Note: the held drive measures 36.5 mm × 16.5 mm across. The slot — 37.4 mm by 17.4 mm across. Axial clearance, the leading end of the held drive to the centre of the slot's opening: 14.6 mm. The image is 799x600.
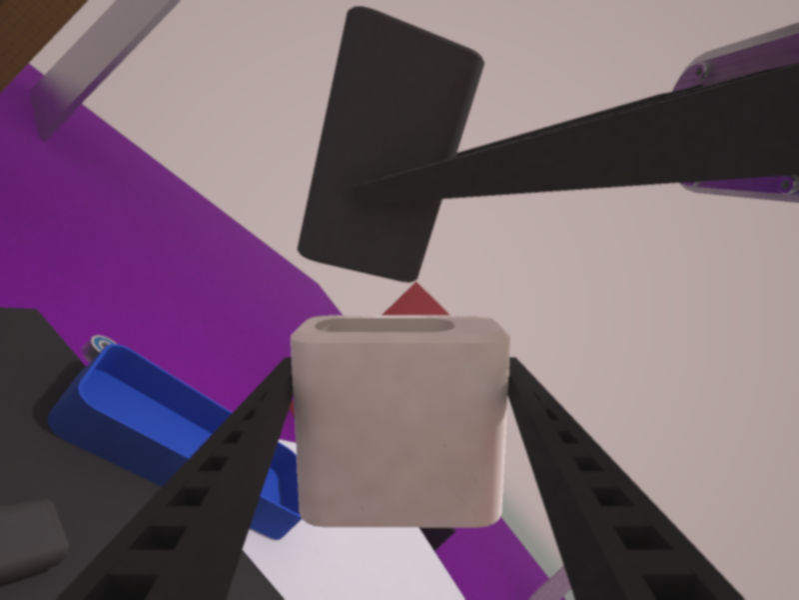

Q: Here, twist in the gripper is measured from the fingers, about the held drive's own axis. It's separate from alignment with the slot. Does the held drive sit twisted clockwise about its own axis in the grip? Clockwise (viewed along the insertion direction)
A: No
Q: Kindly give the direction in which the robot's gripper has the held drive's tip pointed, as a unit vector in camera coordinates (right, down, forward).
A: [-0.28, 0.91, 0.31]
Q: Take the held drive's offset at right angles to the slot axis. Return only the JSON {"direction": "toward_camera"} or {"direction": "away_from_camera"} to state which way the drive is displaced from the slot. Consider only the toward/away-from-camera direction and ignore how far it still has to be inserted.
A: {"direction": "away_from_camera"}
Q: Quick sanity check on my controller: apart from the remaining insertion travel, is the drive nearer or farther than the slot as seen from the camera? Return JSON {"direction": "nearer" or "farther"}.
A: {"direction": "farther"}
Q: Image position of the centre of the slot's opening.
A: (385, 324)
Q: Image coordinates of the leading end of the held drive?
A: (357, 265)
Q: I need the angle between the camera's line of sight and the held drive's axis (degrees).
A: 76.4
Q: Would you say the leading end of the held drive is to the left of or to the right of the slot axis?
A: Left
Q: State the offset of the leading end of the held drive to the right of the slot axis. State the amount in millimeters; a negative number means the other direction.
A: -7.5
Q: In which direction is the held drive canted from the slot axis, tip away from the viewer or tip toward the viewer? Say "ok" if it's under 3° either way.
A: Away
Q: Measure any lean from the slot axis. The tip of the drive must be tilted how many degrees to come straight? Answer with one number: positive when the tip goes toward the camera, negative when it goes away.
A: +9.0°
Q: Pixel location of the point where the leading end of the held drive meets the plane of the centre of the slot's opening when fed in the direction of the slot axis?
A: (358, 313)
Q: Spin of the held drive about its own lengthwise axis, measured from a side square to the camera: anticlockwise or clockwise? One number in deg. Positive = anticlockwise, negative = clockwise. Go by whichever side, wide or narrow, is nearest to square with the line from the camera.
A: 8.5
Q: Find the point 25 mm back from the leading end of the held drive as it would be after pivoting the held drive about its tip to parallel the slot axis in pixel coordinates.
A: (356, 178)
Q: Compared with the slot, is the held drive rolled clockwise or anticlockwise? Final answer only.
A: Anticlockwise
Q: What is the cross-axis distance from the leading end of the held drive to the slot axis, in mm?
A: 17.2
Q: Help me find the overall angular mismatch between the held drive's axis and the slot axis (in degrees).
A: 18.0
